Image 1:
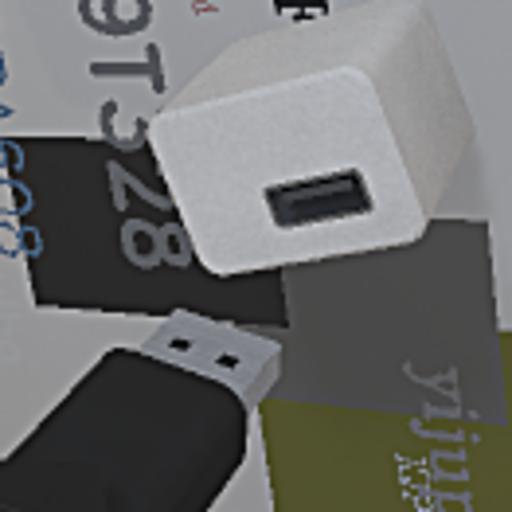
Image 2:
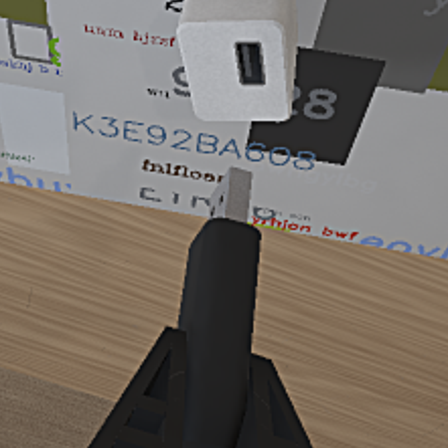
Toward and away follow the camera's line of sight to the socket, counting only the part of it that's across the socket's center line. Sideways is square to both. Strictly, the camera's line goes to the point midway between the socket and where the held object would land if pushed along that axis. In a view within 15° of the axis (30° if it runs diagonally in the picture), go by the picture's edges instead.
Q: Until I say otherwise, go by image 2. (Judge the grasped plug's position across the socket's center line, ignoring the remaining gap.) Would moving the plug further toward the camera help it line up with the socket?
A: No

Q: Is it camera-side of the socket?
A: Yes.

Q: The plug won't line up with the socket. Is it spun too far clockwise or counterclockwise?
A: It's spun 26° too far clockwise.

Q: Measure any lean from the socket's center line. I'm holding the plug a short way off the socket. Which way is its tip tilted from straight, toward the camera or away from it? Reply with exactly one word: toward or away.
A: toward

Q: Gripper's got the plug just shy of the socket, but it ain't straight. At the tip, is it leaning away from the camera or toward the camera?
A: Toward

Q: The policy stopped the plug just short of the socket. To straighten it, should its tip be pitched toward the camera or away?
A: Its tip should be pitched away from the camera.
